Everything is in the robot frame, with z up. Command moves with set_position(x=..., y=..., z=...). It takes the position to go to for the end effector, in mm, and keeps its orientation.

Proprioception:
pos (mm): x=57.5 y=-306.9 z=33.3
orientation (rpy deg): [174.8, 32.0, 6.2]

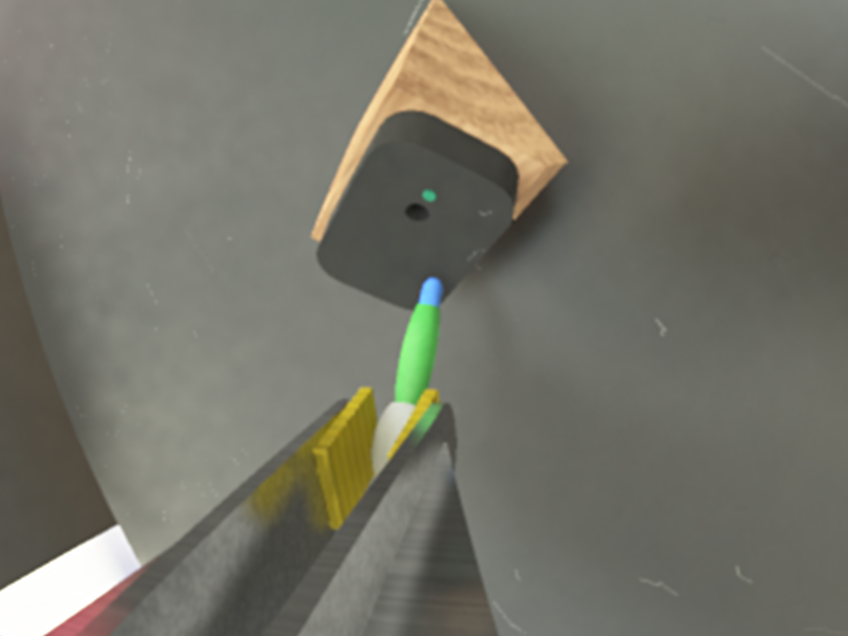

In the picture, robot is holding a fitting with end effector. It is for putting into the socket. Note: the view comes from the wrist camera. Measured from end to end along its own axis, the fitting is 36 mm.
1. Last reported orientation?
[174.8, 32.0, 6.2]
